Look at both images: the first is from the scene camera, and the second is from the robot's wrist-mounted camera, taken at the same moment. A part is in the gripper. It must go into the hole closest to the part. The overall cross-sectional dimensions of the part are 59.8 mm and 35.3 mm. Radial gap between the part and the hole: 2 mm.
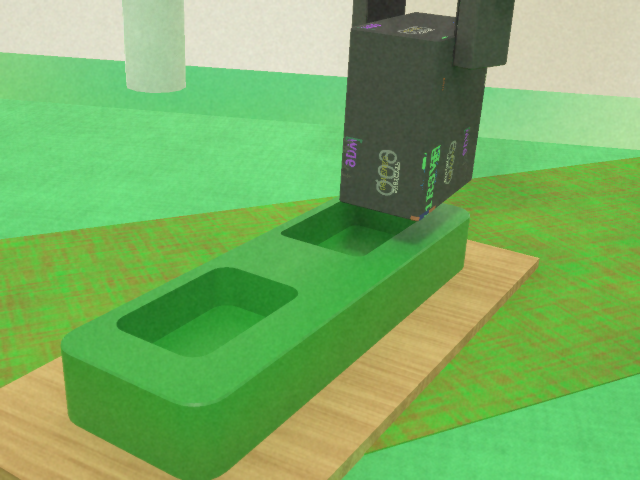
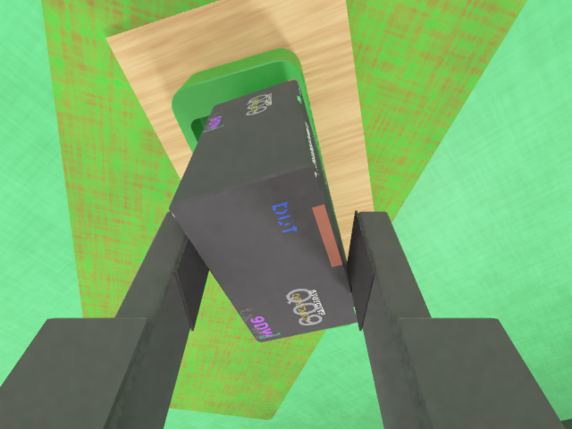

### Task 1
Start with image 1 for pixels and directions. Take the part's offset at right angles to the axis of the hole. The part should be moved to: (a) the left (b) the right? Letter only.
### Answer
a
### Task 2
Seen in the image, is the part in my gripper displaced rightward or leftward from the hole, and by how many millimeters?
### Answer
Rightward, 20.2 mm
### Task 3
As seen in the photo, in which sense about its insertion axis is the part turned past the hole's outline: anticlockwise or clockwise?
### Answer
anticlockwise
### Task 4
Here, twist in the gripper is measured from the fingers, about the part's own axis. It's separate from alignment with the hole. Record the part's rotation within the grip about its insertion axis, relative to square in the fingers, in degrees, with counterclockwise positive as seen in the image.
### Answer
+18°
